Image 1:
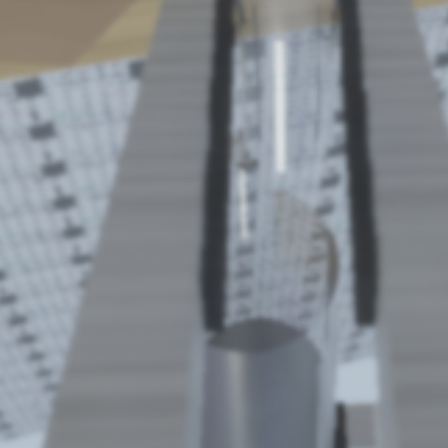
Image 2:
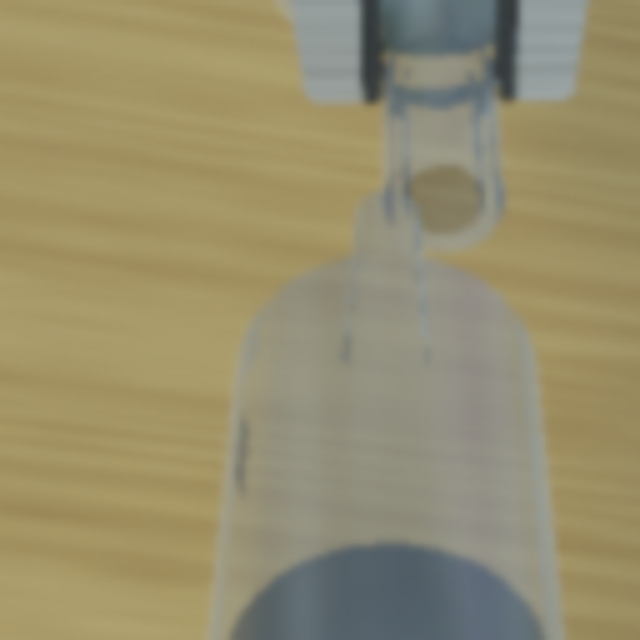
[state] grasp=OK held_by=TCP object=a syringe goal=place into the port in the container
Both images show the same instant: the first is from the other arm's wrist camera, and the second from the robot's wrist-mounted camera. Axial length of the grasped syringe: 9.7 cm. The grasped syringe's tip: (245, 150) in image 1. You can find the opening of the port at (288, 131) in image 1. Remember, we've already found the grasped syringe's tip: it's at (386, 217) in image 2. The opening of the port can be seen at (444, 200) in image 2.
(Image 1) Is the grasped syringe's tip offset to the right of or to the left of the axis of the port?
left
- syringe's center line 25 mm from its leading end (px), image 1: (252, 284)
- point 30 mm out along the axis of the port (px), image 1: (290, 293)
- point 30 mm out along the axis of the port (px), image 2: (455, 441)
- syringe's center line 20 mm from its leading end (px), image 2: (387, 373)
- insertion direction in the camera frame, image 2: [-0.06, -0.55, 0.83]
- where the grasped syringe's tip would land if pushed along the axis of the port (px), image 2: (386, 199)
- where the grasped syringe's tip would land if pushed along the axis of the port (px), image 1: (245, 134)

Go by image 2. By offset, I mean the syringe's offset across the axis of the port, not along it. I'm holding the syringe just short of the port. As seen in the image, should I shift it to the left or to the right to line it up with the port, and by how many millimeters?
To the right, 4.3 mm

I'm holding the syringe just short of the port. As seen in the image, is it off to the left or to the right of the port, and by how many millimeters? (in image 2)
To the left, 4.3 mm

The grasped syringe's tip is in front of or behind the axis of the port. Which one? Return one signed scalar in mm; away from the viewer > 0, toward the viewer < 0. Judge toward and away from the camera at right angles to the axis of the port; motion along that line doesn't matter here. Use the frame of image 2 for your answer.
-0.2

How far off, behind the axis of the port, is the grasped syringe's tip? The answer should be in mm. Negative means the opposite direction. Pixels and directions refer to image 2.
-0.2
